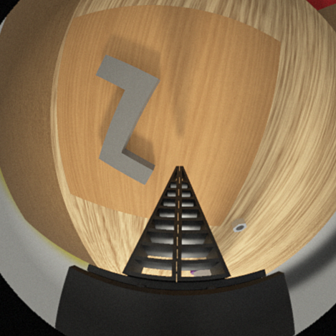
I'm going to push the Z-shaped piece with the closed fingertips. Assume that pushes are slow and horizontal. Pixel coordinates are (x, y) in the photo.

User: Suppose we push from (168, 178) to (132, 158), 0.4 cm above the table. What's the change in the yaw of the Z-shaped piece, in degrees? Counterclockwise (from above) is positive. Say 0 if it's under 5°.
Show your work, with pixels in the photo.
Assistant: In the photo, it goes mostly left.
The center of mass is at (124, 121).
The push's line passes below the center of mass.
Pushing left, below the center of mass, turns it clockwise.
Answer: -15
